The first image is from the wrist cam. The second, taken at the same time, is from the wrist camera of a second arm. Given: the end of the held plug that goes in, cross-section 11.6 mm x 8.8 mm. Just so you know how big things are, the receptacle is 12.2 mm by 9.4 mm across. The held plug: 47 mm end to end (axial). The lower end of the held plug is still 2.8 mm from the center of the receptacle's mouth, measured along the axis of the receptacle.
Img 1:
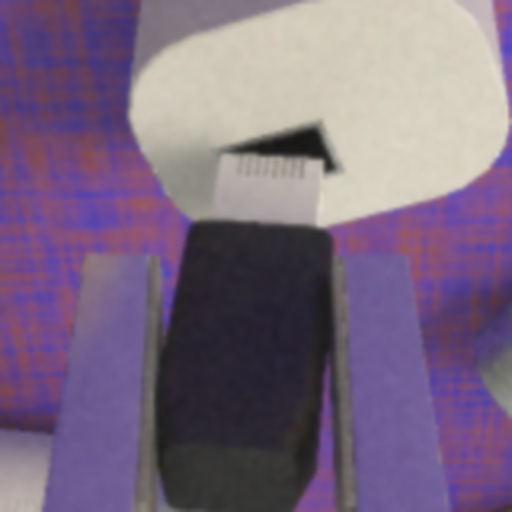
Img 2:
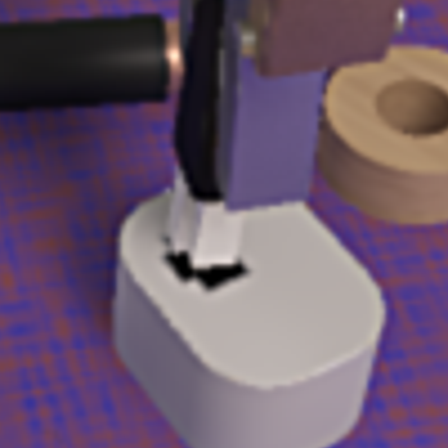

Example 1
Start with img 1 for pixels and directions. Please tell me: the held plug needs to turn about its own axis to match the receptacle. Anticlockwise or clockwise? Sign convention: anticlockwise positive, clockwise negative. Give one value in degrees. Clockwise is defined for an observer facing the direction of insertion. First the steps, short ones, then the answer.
Across its tip, its midline runs from (222, 175) to (322, 181)
Matched to the receptacle, that would run from (225, 190) to (319, 167)
So it's rolled about 21° clockwise
Final answer: 21

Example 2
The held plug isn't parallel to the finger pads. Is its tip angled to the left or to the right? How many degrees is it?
Right, 6 degrees

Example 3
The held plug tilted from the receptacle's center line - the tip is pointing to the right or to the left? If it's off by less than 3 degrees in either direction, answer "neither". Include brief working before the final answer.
Tip at (272, 178)
30 mm back along its center line: (246, 358)
If it were straight, that would be at (268, 375)
The difference has a component of 21.8 px to the left
At about 9.94 px/mm, that's 21.8 / 9.94 = 2.2 mm
Its tail end leans asin(2.2 / 30) = 4° that way, so its tip points to the right
Final answer: Right

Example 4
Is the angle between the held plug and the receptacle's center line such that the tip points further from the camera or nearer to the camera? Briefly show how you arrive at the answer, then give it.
Tip at (272, 178)
30 mm back along its center line: (246, 358)
If it were straight, that would be at (268, 375)
The difference has a component of 15.0 px nearer to the camera
At about 6.63 px/mm, that's 15.0 / 6.63 = 2.3 mm
Its tail end leans asin(2.3 / 30) = 4° that way, so its tip points further from the camera
Final answer: Further
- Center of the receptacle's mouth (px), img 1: (278, 161)
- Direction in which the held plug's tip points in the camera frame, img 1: [0.10, -0.63, 0.77]
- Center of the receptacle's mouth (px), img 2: (205, 254)
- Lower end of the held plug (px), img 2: (204, 240)
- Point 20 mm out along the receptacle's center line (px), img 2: (216, 167)
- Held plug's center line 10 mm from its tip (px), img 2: (213, 193)
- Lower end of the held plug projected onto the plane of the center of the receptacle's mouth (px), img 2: (203, 251)
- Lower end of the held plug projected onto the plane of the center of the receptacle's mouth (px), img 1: (272, 162)
